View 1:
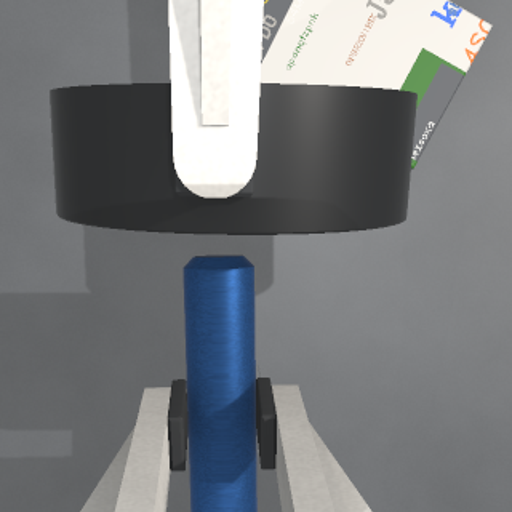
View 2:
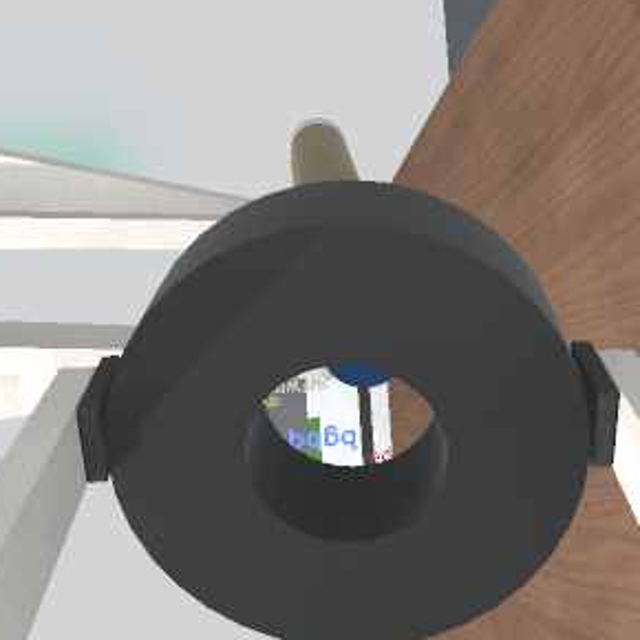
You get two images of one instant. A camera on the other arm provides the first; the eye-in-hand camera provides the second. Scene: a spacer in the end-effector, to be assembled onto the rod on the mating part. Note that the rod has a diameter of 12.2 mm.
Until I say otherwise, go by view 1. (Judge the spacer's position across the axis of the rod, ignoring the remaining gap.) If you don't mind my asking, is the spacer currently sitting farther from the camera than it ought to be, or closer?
closer
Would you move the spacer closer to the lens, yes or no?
No
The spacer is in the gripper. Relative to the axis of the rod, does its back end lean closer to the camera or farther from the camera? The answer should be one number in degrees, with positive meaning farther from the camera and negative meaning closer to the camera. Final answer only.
-6
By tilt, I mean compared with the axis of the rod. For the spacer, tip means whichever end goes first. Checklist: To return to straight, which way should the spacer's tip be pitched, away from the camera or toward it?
The tip should be pitched 6° toward the camera.
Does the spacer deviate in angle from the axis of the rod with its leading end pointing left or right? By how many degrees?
Left, 2°
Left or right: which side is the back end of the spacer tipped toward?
Right
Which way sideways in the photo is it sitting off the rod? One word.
right
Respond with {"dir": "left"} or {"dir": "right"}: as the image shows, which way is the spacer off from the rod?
{"dir": "right"}
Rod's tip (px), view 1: (218, 256)
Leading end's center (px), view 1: (231, 213)
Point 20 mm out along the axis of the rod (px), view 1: (215, 132)
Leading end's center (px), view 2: (350, 388)
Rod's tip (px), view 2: (366, 352)
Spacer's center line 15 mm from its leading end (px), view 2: (346, 444)
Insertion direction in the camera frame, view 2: [-0.07, -0.40, 0.91]
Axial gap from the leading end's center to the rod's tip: 7 mm
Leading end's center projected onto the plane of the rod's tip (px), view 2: (346, 368)
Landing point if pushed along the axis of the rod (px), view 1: (231, 256)
